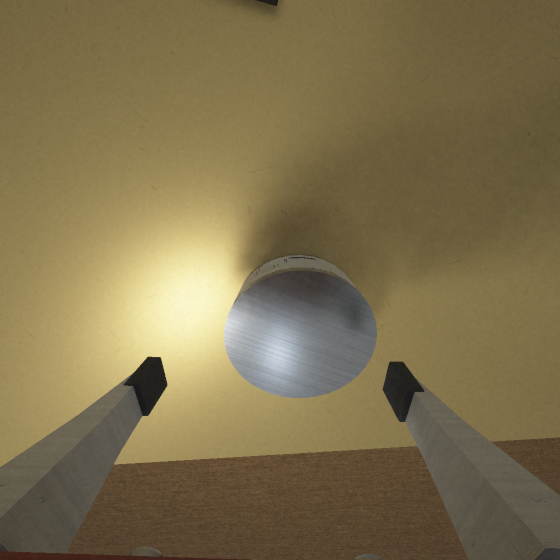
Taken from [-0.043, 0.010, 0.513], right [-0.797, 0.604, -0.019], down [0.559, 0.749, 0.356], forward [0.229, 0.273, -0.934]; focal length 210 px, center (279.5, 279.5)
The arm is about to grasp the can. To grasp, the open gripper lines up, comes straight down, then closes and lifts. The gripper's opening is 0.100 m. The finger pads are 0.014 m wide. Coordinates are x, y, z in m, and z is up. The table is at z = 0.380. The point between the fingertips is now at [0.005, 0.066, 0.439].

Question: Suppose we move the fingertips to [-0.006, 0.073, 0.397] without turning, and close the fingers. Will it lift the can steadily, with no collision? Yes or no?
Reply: Yes
